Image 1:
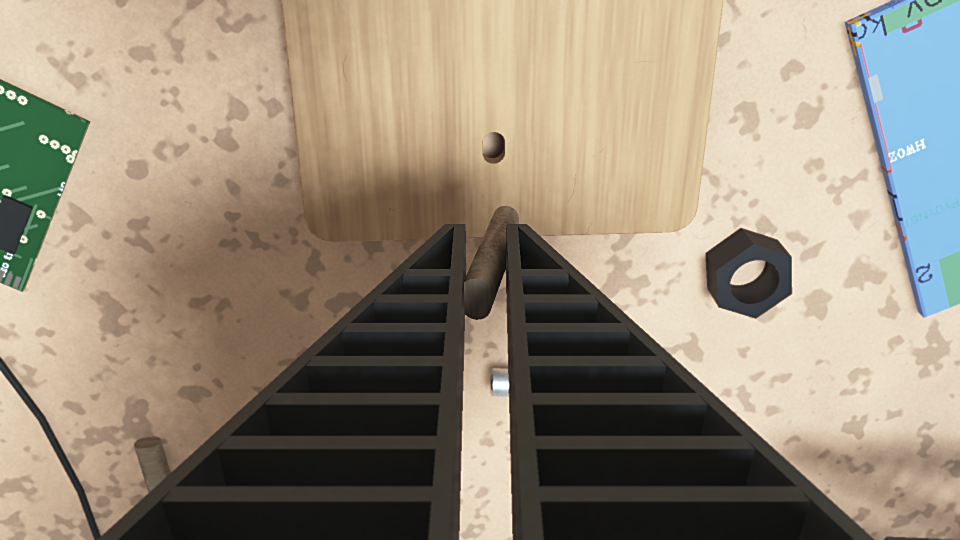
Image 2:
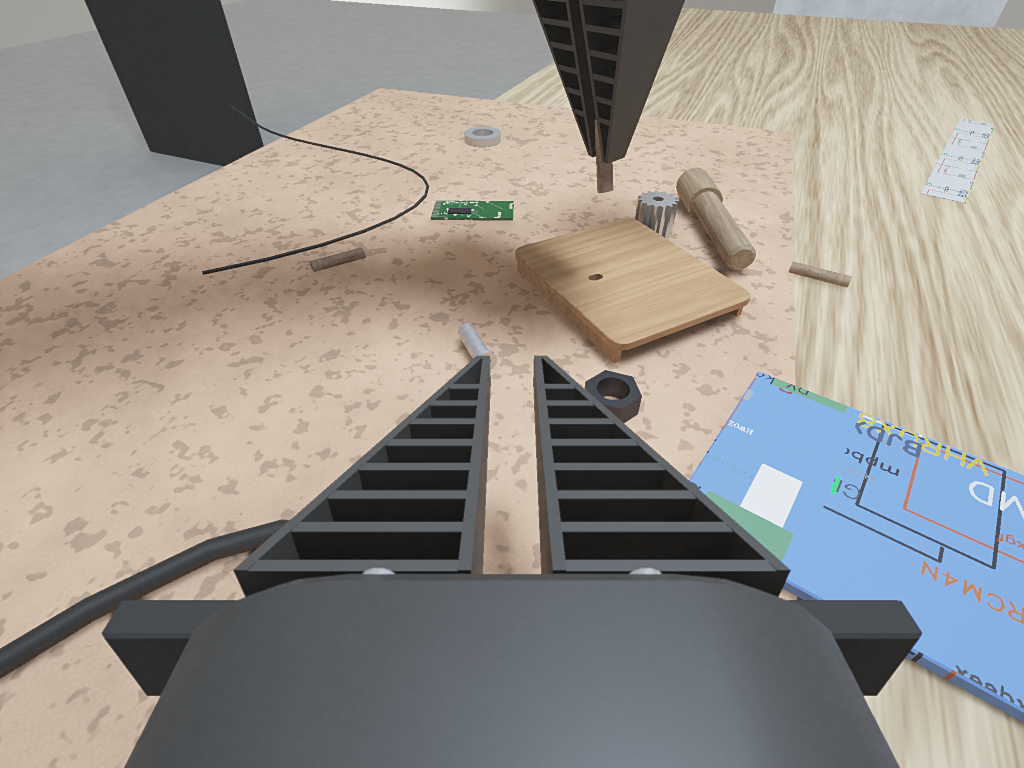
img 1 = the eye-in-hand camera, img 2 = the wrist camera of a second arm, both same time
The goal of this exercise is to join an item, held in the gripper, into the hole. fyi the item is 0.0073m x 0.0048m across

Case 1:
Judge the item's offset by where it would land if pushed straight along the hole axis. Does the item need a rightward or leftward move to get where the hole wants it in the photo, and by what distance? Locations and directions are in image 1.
Rightward, 0.7 mm
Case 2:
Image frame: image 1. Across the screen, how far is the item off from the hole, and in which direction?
0.7 mm to the left
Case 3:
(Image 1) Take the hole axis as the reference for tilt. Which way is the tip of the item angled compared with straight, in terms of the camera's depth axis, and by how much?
Away from the camera, 3°
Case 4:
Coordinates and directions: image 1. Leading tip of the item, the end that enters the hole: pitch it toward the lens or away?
Toward the lens
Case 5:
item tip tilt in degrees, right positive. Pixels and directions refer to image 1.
14
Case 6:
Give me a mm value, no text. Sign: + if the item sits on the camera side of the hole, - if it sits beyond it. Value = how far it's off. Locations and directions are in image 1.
0.7
